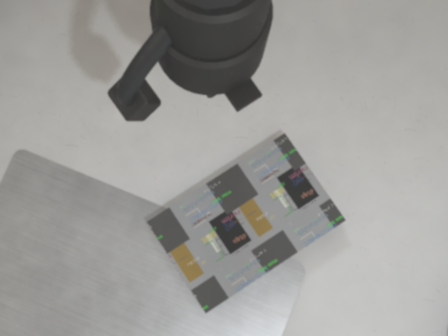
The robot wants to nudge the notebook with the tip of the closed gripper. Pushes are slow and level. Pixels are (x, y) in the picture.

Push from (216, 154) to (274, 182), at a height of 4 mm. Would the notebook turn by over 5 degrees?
Yes
